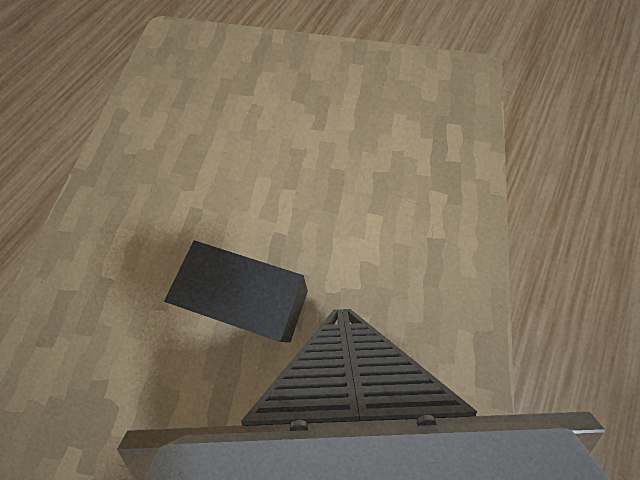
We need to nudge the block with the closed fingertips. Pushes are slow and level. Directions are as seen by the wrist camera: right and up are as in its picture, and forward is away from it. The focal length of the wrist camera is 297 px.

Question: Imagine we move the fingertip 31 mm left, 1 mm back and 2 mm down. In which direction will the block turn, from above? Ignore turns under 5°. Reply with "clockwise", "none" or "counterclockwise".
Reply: clockwise
